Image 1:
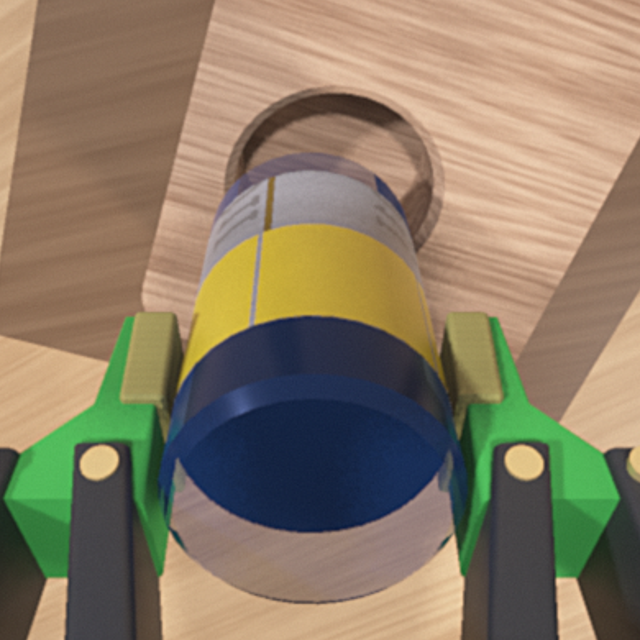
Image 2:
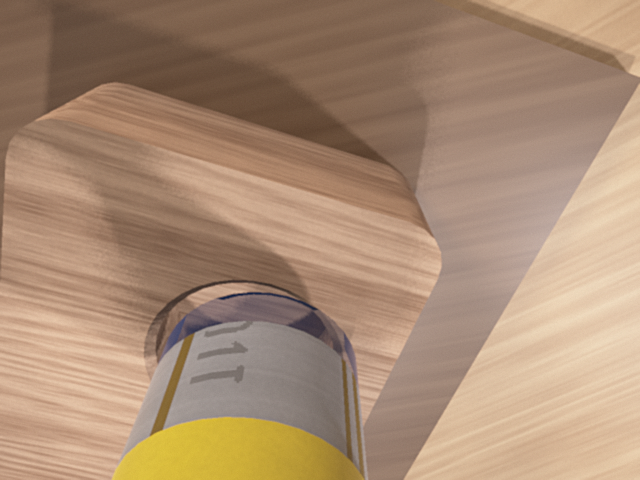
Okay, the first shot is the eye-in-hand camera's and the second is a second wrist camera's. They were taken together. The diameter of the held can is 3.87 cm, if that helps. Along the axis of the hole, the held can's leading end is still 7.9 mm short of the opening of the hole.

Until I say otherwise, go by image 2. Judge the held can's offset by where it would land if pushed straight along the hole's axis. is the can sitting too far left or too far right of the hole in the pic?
too far right

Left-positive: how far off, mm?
-4 mm

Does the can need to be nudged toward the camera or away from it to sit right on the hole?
Away from it

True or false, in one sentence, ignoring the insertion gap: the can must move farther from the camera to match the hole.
True, it must move farther from the camera.

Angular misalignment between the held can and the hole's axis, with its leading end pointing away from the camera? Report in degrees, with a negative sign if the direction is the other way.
-1

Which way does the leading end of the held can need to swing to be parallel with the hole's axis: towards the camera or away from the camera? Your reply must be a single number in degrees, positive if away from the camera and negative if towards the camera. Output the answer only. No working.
1

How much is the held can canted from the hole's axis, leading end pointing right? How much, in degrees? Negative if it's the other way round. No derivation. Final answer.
0
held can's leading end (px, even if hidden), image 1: (310, 240)
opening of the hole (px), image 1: (334, 193)
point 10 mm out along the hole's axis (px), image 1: (335, 215)
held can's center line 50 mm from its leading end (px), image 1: (311, 400)
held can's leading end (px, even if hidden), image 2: (261, 365)
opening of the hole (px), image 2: (244, 364)
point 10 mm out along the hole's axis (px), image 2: (238, 396)
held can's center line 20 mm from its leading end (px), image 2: (250, 446)
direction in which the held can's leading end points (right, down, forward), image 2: [0.00, -0.48, 0.88]
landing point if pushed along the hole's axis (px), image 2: (264, 340)
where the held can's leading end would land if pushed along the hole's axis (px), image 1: (310, 222)
